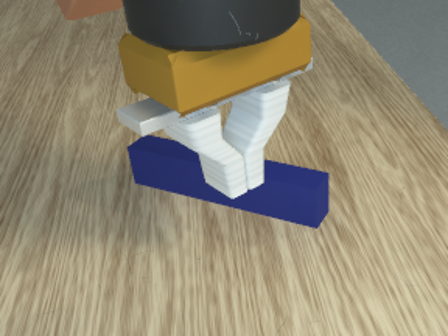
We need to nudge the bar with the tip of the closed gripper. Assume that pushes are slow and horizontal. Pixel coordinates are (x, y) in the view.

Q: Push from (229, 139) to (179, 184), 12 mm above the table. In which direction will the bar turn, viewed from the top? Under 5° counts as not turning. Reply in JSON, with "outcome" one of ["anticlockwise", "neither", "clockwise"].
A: {"outcome": "anticlockwise"}
